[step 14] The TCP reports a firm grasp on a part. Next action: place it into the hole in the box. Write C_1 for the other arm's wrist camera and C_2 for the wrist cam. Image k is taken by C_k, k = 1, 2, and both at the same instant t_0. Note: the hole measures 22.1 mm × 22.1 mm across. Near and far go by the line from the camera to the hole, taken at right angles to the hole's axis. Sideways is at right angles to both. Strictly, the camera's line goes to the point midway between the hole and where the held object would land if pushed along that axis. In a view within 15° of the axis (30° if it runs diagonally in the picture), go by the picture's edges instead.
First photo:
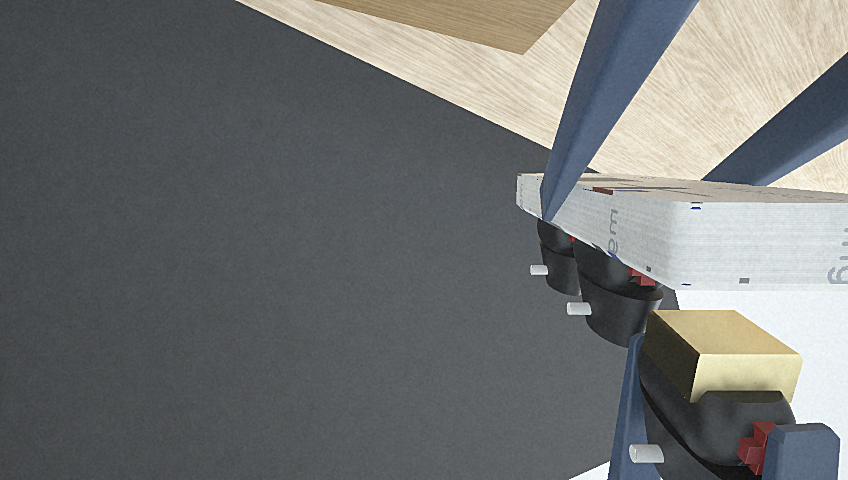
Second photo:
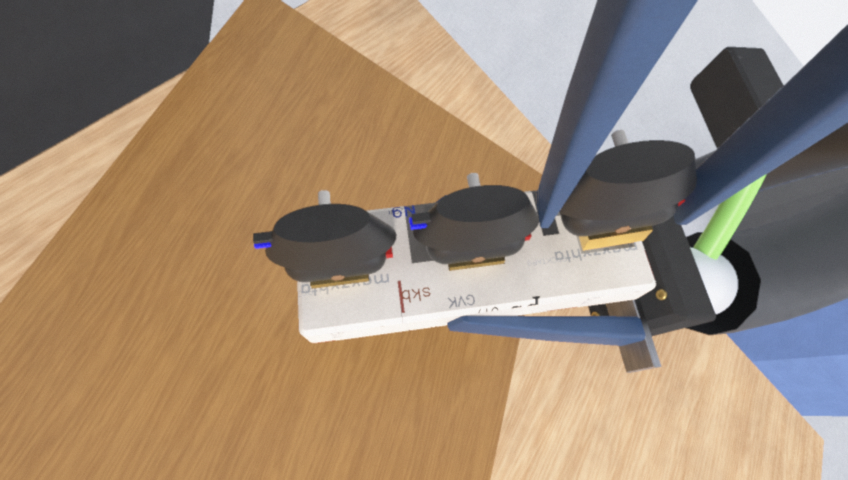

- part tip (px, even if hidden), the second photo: [603, 219]
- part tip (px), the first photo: [719, 330]
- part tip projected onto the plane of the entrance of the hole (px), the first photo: [727, 266]
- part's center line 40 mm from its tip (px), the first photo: [687, 472]
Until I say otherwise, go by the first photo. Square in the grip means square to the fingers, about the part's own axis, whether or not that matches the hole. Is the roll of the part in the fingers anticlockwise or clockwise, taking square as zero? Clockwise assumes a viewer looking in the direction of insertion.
anticlockwise
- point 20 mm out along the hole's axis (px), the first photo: [715, 362]
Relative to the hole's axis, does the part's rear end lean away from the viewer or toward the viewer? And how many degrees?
away, 6°
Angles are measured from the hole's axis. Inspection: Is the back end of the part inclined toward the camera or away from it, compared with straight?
The back end is inclined 6° away from the camera.
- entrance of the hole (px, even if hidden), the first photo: [726, 272]
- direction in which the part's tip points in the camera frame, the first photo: [0.01, -0.95, -0.30]
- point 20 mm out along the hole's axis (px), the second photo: [620, 202]
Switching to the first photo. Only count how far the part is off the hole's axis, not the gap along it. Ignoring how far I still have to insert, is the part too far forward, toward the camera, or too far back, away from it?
It's too far back.
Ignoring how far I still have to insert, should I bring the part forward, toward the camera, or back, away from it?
I should bring it forward.
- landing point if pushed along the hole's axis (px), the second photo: [589, 235]
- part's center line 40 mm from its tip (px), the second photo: [638, 163]
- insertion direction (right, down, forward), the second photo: [-0.01, 0.38, 0.92]
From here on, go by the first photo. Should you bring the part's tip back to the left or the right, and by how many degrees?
The left, 4°
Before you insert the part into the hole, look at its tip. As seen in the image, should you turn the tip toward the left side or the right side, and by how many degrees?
The left side, 4 degrees
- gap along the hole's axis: 15 mm
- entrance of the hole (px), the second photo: [600, 225]
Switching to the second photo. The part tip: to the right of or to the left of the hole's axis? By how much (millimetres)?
0 mm
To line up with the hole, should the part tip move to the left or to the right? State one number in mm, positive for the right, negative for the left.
0
